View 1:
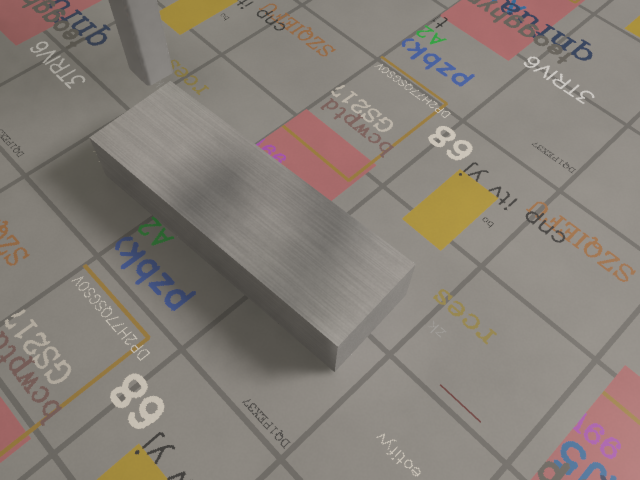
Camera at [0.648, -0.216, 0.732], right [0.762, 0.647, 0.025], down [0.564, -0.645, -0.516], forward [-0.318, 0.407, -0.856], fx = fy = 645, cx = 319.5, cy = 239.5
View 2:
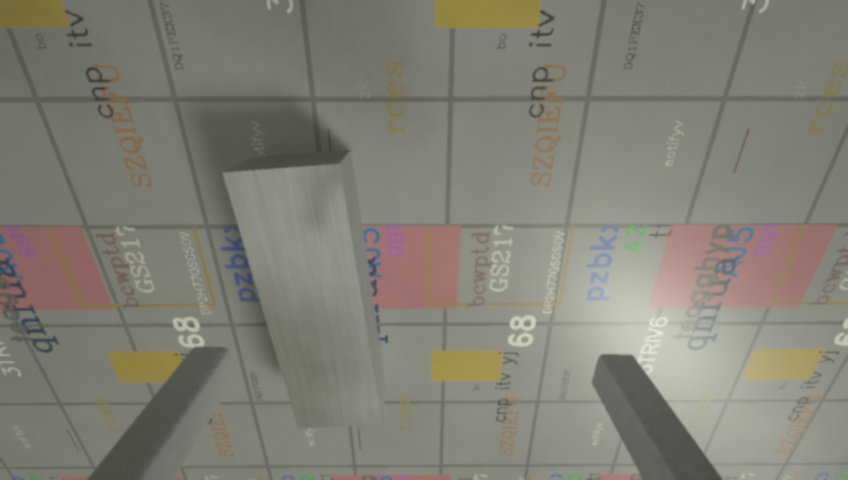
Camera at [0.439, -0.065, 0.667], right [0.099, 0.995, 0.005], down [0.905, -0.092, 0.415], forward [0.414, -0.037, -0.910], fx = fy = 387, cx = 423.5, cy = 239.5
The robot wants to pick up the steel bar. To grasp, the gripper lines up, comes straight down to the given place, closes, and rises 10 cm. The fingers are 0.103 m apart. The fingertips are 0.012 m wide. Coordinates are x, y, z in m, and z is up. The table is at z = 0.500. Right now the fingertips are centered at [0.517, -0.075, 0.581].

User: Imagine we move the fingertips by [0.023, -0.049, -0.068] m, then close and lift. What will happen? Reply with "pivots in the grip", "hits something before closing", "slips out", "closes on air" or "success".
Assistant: success

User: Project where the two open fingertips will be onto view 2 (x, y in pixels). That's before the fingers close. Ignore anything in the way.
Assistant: [210, 306] and [427, 310]

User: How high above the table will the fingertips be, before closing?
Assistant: 0.012 m
